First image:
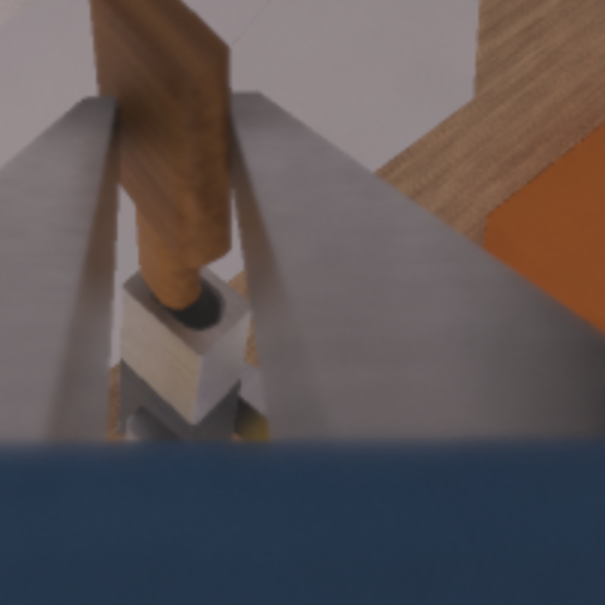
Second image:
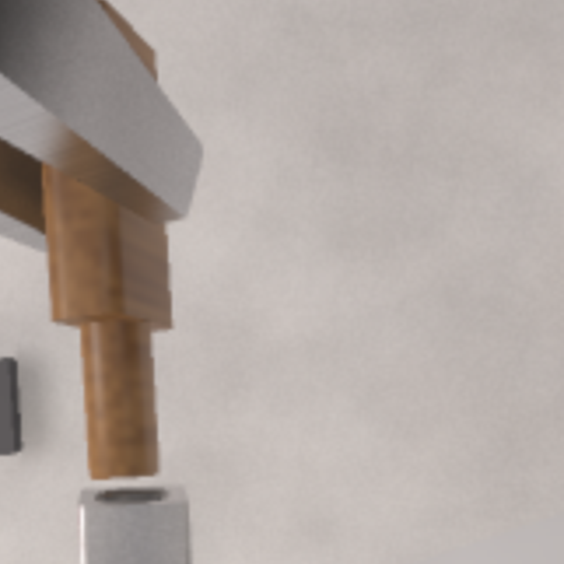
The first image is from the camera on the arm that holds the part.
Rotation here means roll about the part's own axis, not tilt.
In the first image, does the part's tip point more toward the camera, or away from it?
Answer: Away
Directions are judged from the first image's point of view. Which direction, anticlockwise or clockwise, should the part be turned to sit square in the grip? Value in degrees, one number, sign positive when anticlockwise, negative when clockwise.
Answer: -29
